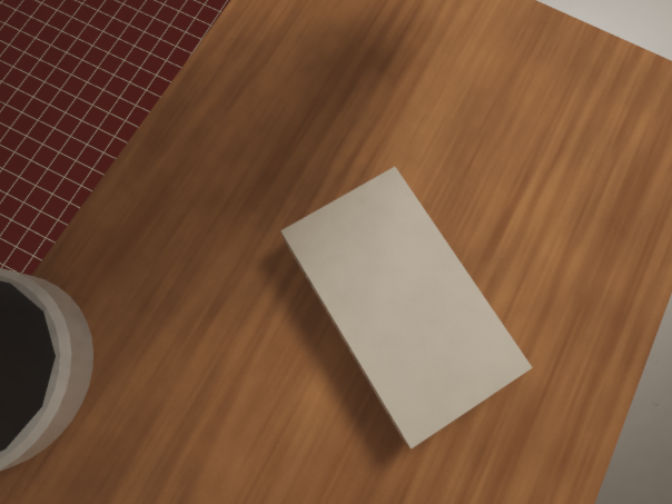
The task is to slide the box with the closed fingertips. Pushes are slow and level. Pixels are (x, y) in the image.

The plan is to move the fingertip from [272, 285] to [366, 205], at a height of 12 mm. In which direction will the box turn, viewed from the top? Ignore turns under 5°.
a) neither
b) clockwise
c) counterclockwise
b
